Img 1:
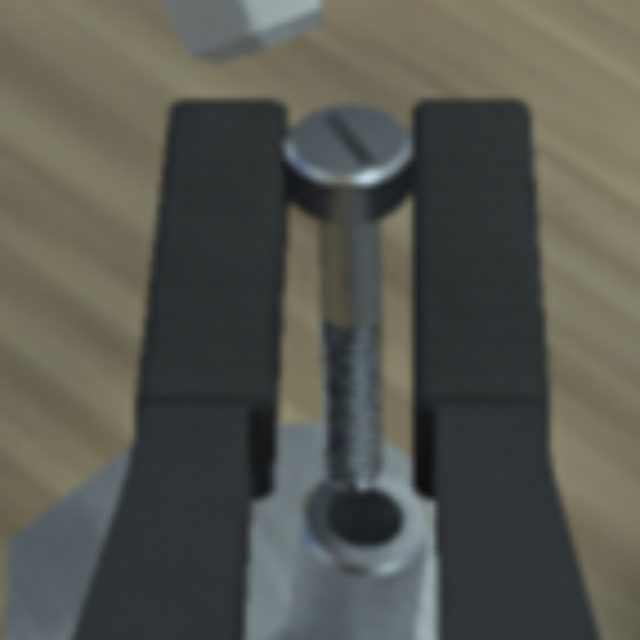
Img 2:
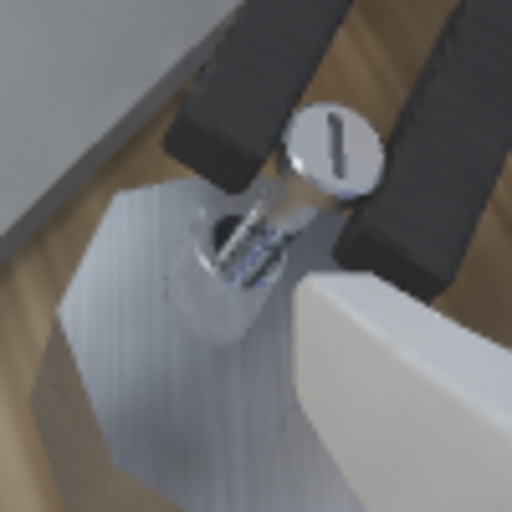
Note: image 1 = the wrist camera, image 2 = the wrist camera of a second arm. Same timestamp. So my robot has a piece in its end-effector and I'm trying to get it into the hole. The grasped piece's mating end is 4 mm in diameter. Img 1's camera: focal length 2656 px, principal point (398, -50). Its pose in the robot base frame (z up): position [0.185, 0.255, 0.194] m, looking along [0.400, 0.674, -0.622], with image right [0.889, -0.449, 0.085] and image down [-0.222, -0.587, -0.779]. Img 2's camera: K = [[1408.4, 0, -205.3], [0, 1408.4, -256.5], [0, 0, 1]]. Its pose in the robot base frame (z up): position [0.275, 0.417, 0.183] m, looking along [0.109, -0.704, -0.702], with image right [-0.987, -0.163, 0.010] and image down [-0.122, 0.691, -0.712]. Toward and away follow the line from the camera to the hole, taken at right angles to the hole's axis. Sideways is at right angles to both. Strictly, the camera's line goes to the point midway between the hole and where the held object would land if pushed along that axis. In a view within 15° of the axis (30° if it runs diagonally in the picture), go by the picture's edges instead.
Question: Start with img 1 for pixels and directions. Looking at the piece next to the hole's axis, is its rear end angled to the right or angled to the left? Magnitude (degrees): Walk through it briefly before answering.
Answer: Bottom at (353, 470)
20 mm back along its center line: (349, 234)
If it were straight, that would be at (377, 252)
The difference has a component of 29.9 px to the left
At about 16.49 px/mm, that's 29.9 / 16.49 = 1.8 mm
Its rear end leans asin(1.8 / 20) = 5° that way, so its bottom points to the right
Answer: 5° left
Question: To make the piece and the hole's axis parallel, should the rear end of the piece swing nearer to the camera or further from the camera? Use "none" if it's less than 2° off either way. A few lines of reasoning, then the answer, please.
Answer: Bottom at (353, 470)
20 mm back along its center line: (349, 234)
If it were straight, that would be at (377, 252)
The difference has a component of 16.5 px further from the camera
At about 11.68 px/mm, that's 16.5 / 11.68 = 1.4 mm
Its rear end leans asin(1.4 / 20) = 4° that way, so its bottom points nearer to the camera
Answer: nearer
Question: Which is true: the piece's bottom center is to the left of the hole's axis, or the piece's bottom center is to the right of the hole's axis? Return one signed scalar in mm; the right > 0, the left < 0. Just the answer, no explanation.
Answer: -1.2
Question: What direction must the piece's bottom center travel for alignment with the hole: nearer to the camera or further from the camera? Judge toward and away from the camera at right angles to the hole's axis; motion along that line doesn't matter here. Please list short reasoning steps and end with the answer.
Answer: Img 1: bottom at (353, 470), hole at (365, 517)
Img 2: bottom at (237, 267), hole at (239, 241)
Let g be the gap along the axis, d the offset away from img 1's camera, and s the offset to the right in img 1
s ≈ -1.2 mm
In img 1 it looks 2.9 mm out along the axis: 0.64 g + 0.77 d = 2.9
In img 2 it looks -2.2 mm out along the axis: 0.51 g - 0.85 d + 0.09 s = -2.2
Solving: g = 0.9 mm, d = 3.0 mm
Answer: nearer
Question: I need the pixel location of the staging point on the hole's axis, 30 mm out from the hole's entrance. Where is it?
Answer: (406, 179)
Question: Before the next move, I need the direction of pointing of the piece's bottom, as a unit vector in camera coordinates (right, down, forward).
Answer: [0.00, 0.83, 0.56]
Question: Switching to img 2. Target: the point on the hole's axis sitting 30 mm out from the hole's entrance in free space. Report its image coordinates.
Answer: (328, 62)
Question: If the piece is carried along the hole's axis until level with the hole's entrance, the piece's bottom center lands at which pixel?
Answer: (235, 272)
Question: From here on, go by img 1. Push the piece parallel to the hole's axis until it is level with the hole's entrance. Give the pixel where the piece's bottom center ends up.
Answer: (352, 479)
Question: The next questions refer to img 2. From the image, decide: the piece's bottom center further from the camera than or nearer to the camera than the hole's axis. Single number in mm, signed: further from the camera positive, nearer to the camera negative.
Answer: -3.1
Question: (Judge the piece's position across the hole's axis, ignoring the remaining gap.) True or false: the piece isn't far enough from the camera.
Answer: True
